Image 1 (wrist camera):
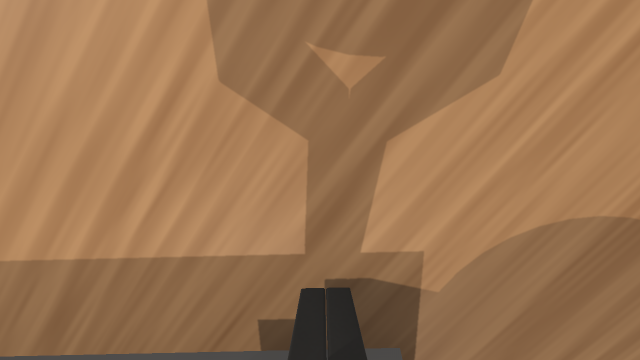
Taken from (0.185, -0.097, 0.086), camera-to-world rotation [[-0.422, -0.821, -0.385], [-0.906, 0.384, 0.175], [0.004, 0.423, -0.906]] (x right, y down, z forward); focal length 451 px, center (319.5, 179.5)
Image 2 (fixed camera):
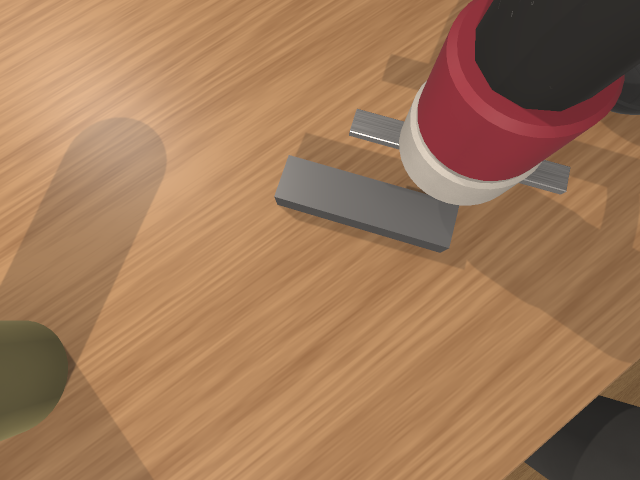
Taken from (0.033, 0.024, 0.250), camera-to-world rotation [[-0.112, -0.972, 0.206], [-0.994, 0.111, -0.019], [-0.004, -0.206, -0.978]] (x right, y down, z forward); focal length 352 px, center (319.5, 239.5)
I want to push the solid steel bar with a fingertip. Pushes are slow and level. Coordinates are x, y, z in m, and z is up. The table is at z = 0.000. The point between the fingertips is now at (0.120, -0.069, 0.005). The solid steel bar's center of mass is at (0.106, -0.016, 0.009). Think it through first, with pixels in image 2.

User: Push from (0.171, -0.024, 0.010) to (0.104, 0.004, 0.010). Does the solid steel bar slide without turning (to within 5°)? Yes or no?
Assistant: Center of mass: (365, 204)
Path: (363, 120) to (338, 210)
Looking along the push, its line passes 0.017 m right of the center of mass.
Pushing on the right turns it counterclockwise.
Answer: No
